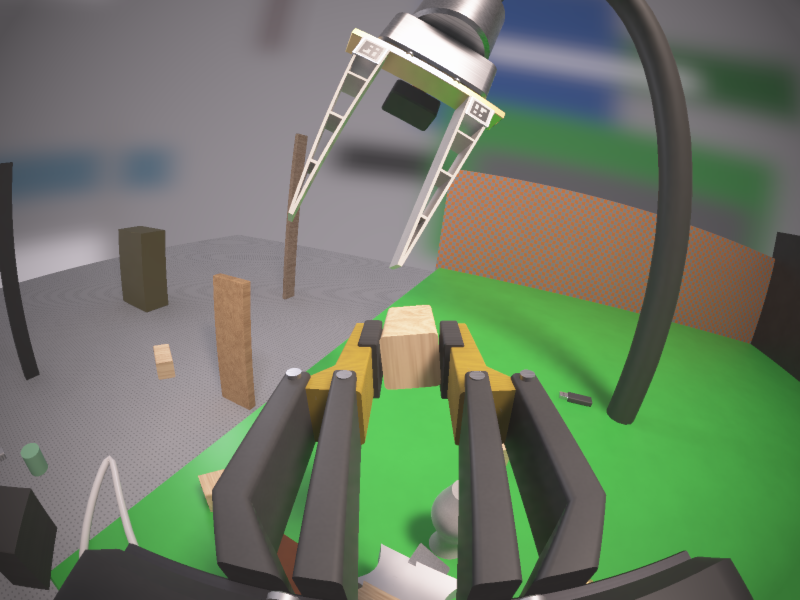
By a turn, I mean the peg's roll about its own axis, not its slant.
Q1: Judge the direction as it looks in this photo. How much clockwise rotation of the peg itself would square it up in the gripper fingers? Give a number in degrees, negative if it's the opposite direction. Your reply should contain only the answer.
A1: 5
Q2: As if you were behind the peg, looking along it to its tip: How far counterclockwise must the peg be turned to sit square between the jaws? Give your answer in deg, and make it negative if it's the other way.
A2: -5
